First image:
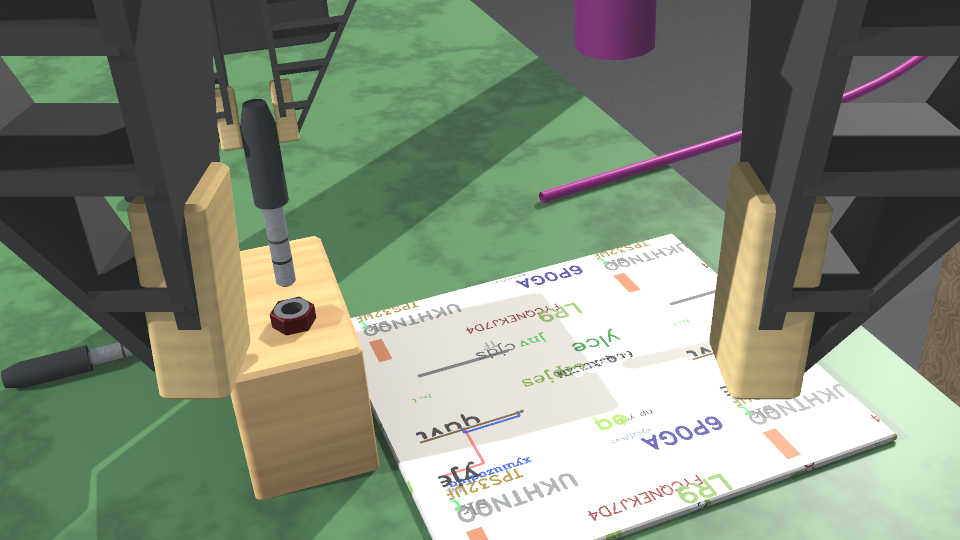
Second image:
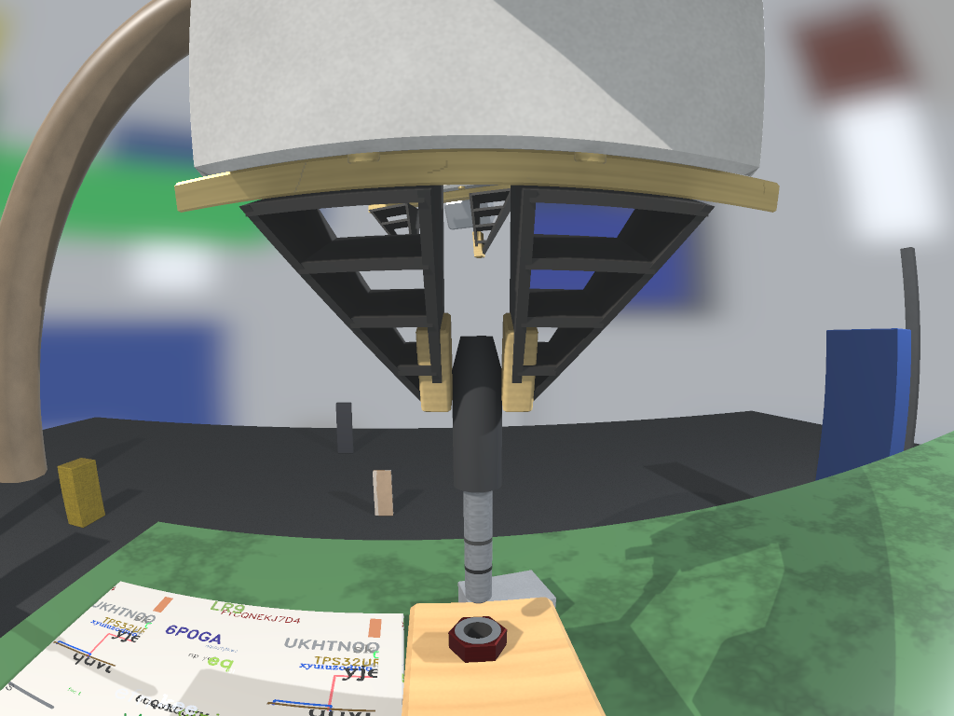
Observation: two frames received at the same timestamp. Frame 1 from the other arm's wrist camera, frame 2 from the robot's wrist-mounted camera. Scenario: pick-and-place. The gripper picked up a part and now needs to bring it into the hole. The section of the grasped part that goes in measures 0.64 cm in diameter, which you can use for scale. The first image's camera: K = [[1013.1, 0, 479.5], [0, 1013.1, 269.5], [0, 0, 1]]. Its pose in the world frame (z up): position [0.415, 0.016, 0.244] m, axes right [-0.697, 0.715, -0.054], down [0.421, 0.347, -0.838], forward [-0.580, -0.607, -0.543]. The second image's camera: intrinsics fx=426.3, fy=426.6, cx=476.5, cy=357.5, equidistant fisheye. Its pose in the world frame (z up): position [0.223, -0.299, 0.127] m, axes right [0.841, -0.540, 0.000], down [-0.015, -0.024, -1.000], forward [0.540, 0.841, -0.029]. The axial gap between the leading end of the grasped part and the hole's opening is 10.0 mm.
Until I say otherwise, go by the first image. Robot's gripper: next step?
It's lined up and straight, so guide it straight in.
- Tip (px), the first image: (286, 283)
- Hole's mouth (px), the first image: (291, 308)
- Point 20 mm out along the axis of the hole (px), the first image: (281, 256)
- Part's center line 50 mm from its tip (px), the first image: (260, 141)
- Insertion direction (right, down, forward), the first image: [0.05, 0.84, 0.54]
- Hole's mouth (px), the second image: (477, 630)
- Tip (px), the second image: (478, 598)
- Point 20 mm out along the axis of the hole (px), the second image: (477, 564)
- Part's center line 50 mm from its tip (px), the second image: (477, 393)
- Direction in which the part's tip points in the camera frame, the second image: [0.01, 1.00, 0.03]
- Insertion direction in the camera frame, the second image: [0.00, 1.00, 0.03]
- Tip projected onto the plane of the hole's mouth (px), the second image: (478, 629)
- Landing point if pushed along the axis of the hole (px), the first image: (291, 308)
